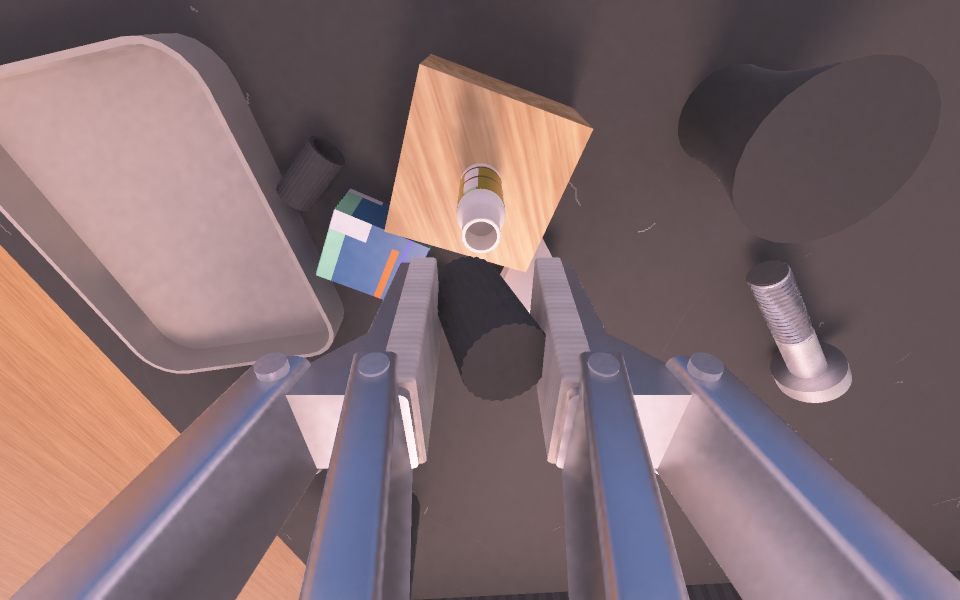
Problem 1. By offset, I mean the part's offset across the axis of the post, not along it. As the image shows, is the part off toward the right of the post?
No
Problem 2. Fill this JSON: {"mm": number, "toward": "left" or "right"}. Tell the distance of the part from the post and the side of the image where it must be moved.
{"mm": 3.7, "toward": "right"}
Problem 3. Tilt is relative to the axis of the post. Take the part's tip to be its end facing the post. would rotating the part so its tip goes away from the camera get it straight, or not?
no
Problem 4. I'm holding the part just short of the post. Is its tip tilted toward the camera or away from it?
Away from the camera.
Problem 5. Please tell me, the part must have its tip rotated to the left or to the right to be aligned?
To the right.
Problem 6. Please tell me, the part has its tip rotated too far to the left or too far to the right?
Too far to the left.
